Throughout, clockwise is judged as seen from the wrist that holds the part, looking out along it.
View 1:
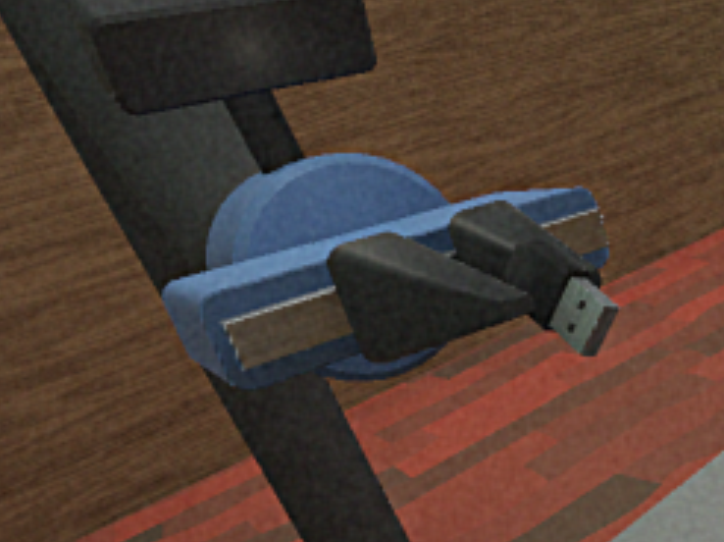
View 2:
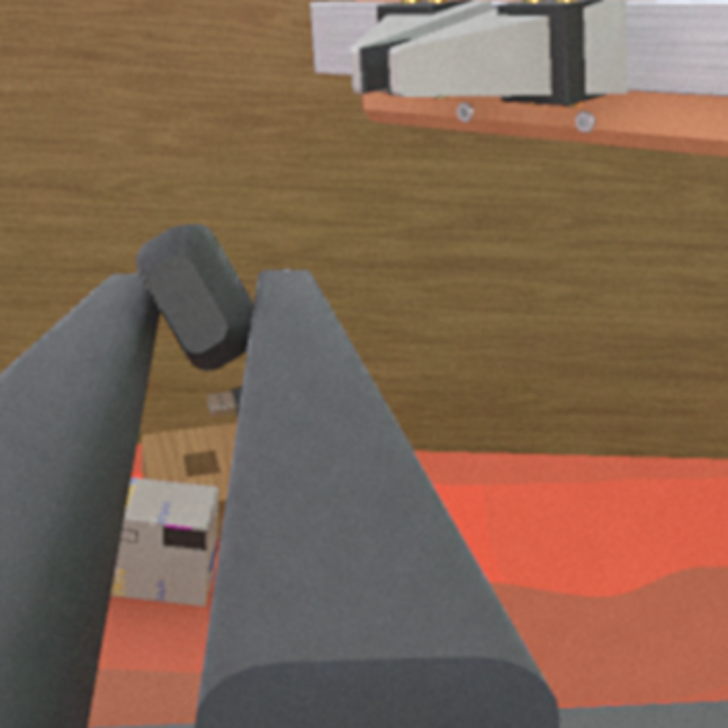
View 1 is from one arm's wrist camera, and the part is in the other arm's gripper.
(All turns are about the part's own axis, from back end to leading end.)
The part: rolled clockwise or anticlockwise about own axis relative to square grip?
anticlockwise
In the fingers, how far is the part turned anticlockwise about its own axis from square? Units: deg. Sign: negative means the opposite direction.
29
